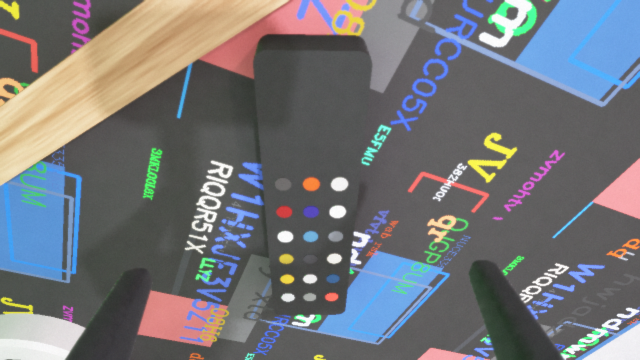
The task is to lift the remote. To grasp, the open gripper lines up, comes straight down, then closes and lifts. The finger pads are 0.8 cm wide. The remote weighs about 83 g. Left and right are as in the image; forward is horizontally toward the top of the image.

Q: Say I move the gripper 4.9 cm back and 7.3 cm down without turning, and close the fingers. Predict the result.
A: It's held firmly, and lifts cleanly.

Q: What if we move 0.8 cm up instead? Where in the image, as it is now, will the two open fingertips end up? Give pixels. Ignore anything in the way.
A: [140, 301] and [480, 293]
